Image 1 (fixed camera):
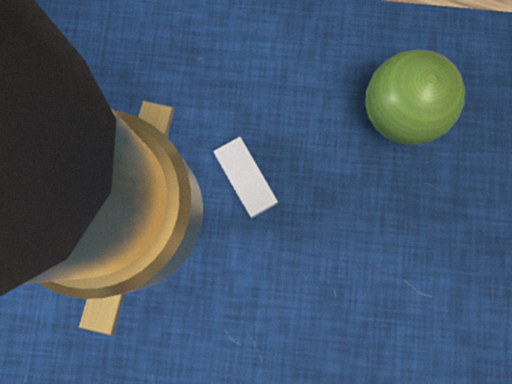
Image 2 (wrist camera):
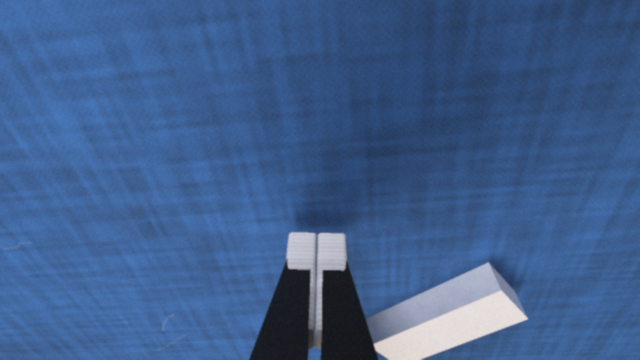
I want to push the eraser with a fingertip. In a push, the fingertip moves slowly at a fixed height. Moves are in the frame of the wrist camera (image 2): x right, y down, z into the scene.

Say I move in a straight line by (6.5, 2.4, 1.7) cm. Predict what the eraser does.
It slides, and turns clockwise by about 25° (seen from above).

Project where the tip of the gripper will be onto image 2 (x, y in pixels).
(486, 297)

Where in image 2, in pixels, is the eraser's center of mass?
(440, 318)

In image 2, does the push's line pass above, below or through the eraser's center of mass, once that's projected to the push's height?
Above it

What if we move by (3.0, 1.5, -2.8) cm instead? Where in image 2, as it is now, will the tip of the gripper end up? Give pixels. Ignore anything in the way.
(430, 316)
